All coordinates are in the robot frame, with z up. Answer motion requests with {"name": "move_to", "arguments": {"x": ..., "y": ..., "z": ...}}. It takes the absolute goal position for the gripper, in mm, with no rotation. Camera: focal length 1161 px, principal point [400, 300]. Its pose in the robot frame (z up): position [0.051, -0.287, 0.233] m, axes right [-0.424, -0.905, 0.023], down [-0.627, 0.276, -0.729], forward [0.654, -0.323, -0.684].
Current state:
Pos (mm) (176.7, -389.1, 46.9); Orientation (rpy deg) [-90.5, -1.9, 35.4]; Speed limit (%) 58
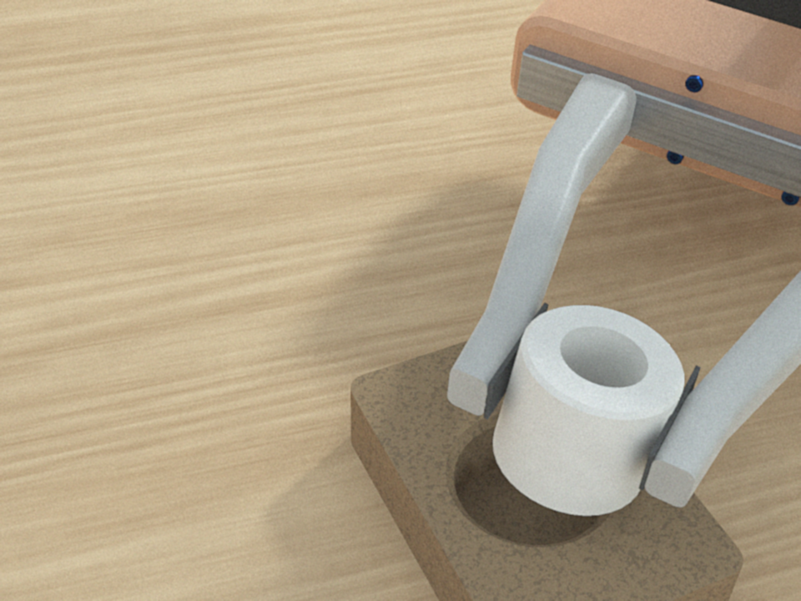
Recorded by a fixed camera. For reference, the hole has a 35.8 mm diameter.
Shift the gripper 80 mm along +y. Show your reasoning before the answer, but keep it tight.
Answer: Now at (176.7, -389.1, 46.9)
Move by (0.0, 80.0, 0.0)
x: 176.7 + 0.0 = 176.7
y: -389.1 + 80.0 = -309.1
z: 46.9 + 0.0 = 46.9
=> {"name": "move_to", "arguments": {"x": 176.7, "y": -309.1, "z": 46.9}}
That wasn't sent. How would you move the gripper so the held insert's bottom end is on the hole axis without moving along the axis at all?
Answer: {"name": "move_to", "arguments": {"x": 180.1, "y": -382.2, "z": 46.9}}
